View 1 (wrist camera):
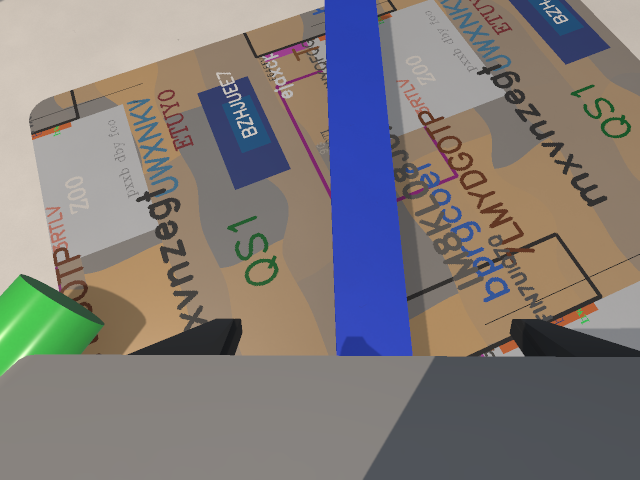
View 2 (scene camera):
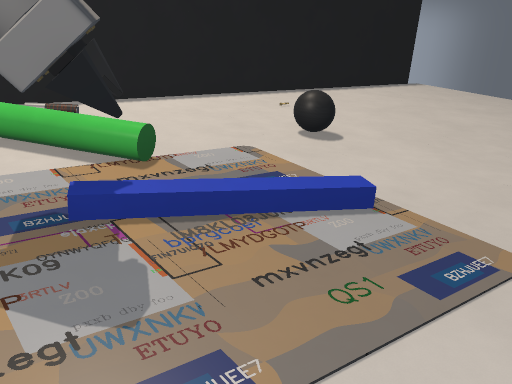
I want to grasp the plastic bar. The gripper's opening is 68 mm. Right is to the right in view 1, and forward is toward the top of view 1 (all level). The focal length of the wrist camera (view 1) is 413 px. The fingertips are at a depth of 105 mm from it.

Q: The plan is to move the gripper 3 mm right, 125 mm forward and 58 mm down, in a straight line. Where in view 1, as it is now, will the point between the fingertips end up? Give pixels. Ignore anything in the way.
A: (358, 98)

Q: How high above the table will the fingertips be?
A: 22 mm

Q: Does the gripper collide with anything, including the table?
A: No
